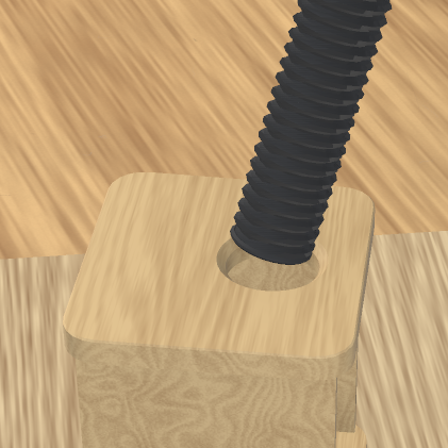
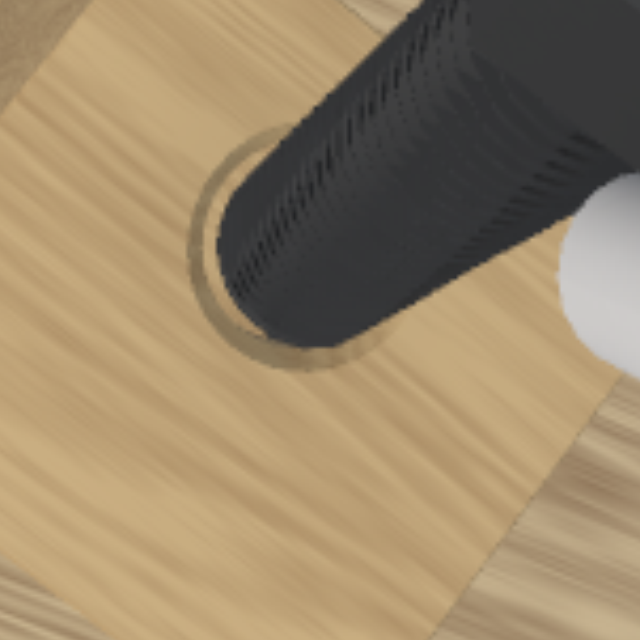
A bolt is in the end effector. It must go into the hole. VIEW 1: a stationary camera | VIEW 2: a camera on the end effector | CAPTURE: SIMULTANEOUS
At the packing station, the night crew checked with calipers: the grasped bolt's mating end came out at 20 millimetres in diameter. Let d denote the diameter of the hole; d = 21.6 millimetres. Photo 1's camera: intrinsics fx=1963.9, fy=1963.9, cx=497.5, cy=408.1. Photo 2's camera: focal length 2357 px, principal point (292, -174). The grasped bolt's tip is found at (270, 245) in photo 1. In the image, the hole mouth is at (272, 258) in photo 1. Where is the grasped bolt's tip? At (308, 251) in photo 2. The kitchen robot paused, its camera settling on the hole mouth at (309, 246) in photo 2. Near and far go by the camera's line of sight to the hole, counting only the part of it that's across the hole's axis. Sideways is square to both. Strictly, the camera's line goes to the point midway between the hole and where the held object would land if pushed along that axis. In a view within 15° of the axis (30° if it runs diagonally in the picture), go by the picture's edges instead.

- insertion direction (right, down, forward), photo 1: [-0.07, 0.78, 0.62]
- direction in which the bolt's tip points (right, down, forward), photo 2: [-0.23, 0.35, 0.91]
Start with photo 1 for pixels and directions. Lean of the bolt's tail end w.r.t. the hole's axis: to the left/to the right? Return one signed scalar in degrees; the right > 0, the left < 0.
+16
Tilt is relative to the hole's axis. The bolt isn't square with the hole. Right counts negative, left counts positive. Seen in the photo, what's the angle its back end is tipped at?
-16°
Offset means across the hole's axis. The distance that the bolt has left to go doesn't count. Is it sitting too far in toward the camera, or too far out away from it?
Too far out away from it
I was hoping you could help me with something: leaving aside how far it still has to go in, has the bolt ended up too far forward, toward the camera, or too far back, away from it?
back
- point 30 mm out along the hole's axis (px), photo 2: (394, 295)
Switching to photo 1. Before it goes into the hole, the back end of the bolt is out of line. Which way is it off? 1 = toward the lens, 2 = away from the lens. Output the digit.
2
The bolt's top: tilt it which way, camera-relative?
Toward the camera.
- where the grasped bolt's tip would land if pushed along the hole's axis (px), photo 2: (301, 246)
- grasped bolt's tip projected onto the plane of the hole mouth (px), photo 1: (270, 257)
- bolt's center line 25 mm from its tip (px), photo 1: (300, 147)
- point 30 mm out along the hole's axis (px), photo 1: (272, 146)
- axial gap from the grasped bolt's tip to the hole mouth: 3.1 mm
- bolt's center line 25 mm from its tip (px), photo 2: (374, 201)
